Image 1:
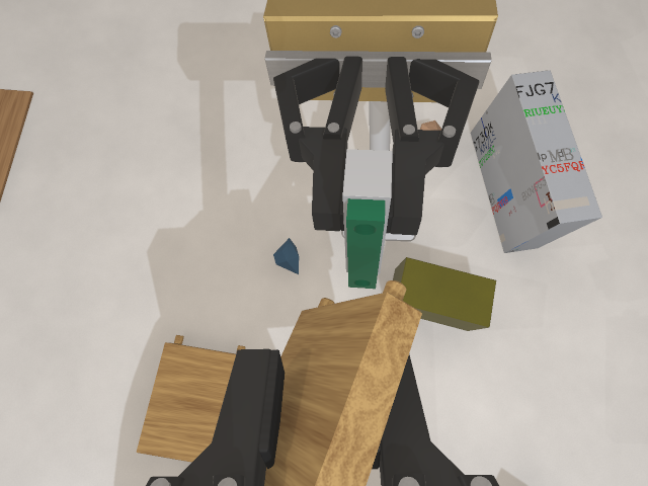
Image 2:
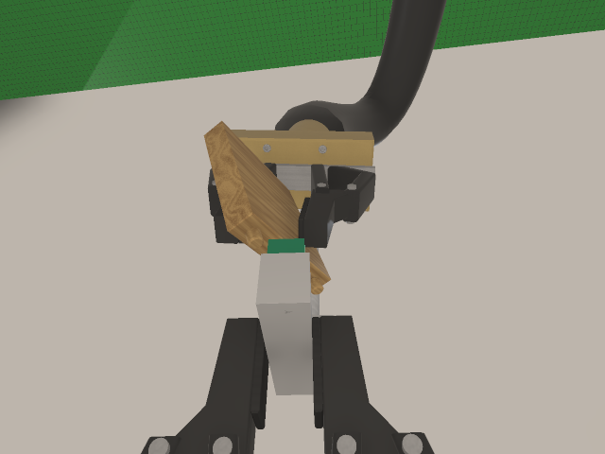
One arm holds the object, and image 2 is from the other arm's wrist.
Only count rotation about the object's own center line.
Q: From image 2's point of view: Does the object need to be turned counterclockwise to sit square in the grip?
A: No
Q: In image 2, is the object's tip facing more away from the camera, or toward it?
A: Toward
